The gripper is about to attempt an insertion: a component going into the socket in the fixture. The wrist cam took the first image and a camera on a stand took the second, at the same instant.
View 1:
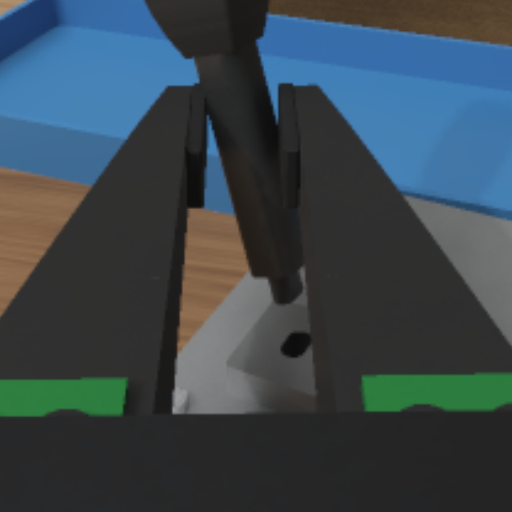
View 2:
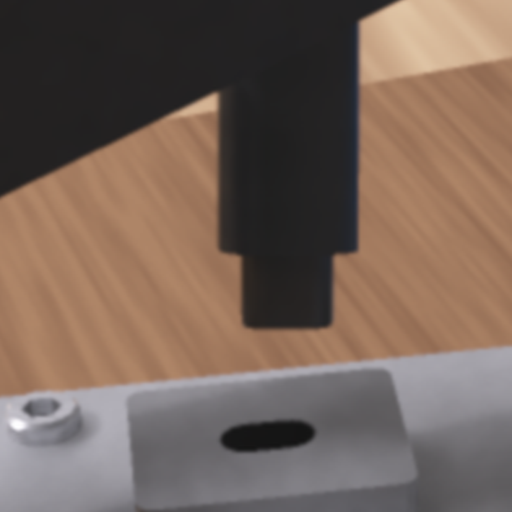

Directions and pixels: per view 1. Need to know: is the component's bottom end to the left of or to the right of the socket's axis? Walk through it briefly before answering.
Leading end at (289, 295), socket at (296, 344)
Gap along the axis ≈ 7.6 mm
Pushed straight in, it lands at (288, 332)
Its miss has a component of 8.2 px to the left
Scale that way ≈ 5.9 px/mm
Offset = 8.2 / 5.9 = 1.4 mm
=> Left
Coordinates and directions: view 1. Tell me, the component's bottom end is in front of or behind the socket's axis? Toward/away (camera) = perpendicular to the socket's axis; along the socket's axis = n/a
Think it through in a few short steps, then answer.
View 1: leading end at (289, 295), socket at (296, 344)
View 2: leading end at (287, 325), socket at (267, 435)
Let g be the gap along the axis, d the offset away from view 1's camera, and s the offset to the right in view 1
s ≈ -1.4 mm
In view 1 it looks 7.8 mm out along the axis: 0.77 g + 0.63 d = 7.8
In view 2 it looks 2.0 mm across the axis (right is positive): 0.89 d + 0.45 s = 2.0
Solving: g = 7.7 mm, d = 3.0 mm
=> Behind
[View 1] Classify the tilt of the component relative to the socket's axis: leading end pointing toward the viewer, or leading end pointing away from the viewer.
Toward
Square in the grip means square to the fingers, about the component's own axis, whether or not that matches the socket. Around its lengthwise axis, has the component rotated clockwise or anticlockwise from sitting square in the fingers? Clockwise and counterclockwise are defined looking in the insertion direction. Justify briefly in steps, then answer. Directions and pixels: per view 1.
Across its leading end, its midline runs from (278, 296) to (299, 295)
Square in the fingers, that would run from (277, 298) to (300, 293)
So it's rolled about 29° clockwise
=> Clockwise
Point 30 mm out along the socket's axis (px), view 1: (299, 190)
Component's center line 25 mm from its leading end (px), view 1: (253, 156)
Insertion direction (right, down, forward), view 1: [0.00, 0.92, 0.39]
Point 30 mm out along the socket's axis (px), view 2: (239, 56)
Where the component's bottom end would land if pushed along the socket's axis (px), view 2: (293, 416)
